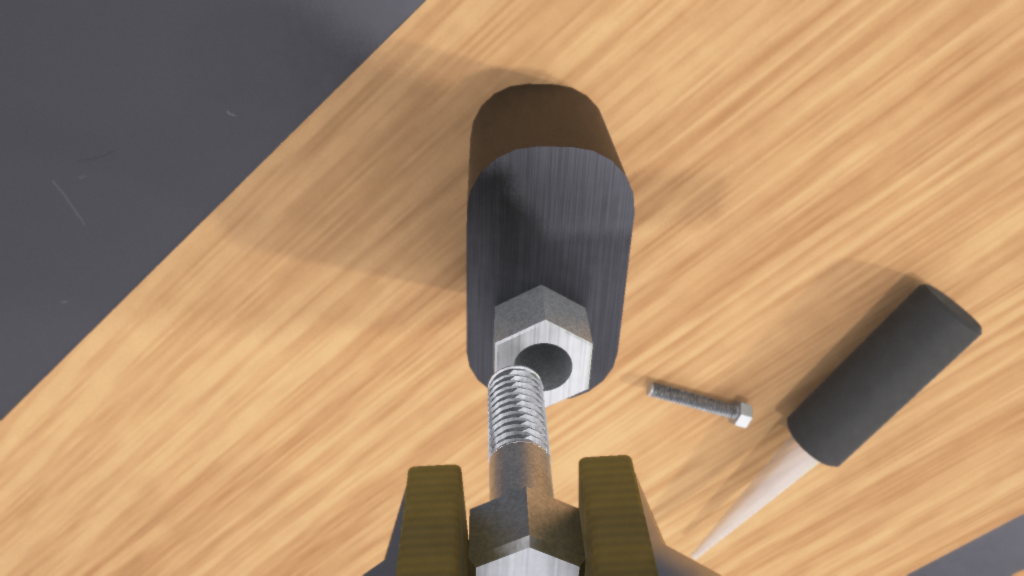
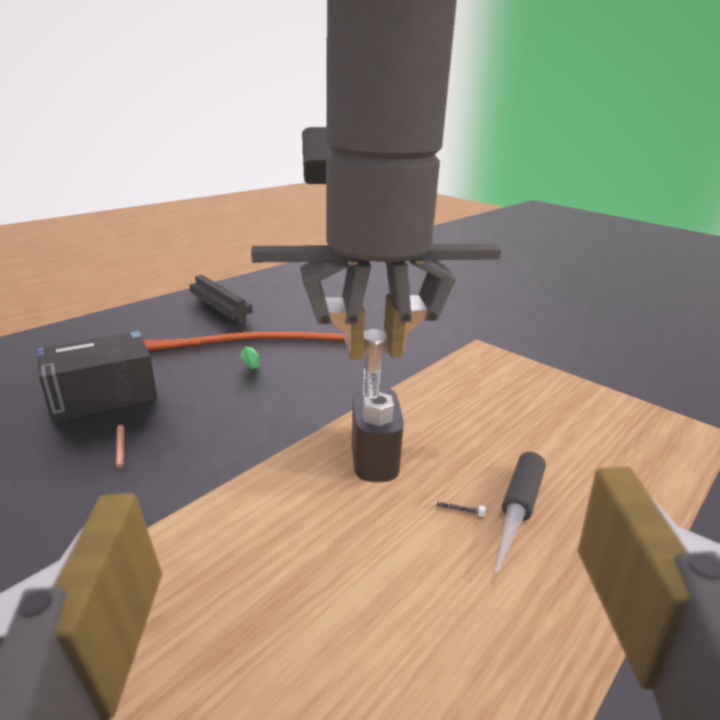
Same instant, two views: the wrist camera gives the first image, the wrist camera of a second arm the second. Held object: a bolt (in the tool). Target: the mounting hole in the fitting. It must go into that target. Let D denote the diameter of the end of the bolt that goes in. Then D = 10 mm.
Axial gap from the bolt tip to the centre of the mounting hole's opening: 5 mm

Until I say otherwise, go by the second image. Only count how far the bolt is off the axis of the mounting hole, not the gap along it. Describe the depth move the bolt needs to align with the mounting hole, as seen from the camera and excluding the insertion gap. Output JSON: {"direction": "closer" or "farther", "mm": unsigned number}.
{"direction": "farther", "mm": 1}
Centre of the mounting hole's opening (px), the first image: [542, 367]
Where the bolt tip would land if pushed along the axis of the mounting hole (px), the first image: [514, 370]
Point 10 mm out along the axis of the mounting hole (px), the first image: [546, 402]
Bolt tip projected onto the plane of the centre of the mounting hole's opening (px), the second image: [370, 400]
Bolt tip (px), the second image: [370, 394]
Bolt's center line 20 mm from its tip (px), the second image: [372, 366]
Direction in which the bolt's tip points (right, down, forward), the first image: [-0.03, -0.54, 0.84]
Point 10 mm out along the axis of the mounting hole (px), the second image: [379, 386]
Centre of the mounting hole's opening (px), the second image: [378, 399]

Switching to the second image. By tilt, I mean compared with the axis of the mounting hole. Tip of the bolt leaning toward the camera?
No
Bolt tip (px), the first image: [515, 385]

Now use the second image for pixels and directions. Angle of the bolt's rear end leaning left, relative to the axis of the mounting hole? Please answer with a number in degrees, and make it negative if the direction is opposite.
-1

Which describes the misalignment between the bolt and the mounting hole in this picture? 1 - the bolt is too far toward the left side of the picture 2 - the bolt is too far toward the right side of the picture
1

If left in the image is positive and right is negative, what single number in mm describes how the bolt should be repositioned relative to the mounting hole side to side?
-5 mm

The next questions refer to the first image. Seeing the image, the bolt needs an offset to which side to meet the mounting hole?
The right

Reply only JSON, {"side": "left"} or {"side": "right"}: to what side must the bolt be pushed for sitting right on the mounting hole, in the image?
{"side": "right"}
